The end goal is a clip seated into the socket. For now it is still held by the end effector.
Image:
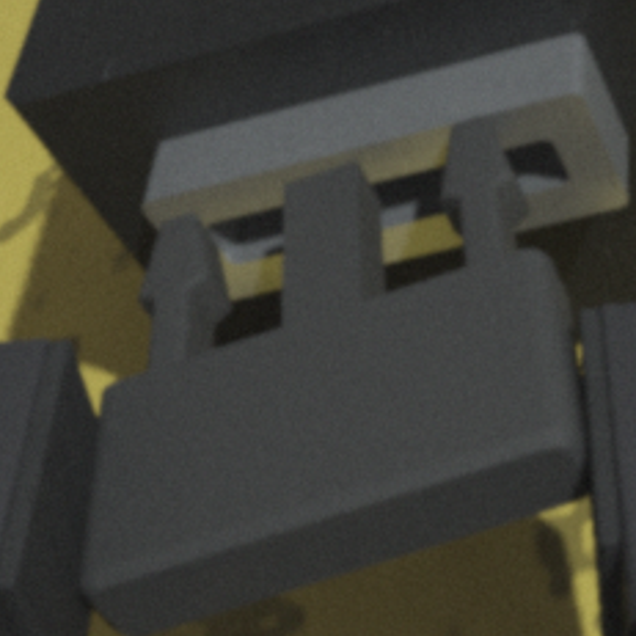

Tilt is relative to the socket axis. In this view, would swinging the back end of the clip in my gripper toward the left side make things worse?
No
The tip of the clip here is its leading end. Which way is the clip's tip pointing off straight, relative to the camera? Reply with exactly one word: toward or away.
away
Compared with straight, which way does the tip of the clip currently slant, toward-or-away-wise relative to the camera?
Away from the camera
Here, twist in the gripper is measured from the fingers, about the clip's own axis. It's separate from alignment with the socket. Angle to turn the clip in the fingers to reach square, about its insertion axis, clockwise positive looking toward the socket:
+16°
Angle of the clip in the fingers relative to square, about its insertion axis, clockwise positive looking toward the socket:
-16°
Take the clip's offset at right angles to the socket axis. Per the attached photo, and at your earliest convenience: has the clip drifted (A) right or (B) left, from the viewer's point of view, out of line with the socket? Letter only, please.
B
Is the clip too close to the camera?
Yes.
